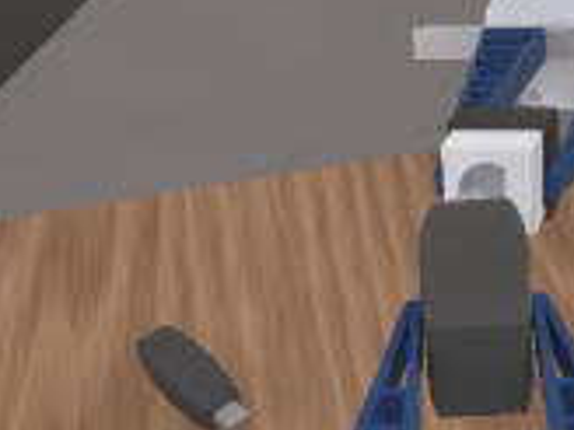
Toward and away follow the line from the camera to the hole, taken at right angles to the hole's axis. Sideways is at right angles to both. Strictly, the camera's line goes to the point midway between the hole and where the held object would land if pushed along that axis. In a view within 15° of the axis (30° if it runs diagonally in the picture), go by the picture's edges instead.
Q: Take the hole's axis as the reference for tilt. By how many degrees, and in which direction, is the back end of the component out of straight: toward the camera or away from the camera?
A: 8°, toward the camera
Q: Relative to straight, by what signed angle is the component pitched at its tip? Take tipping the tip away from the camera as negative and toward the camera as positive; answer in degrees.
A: -8°
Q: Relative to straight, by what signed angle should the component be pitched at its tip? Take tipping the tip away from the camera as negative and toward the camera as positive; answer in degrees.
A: +8°
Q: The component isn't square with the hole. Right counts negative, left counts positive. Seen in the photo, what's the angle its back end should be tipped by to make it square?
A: 12°
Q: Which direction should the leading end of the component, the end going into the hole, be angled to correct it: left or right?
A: right
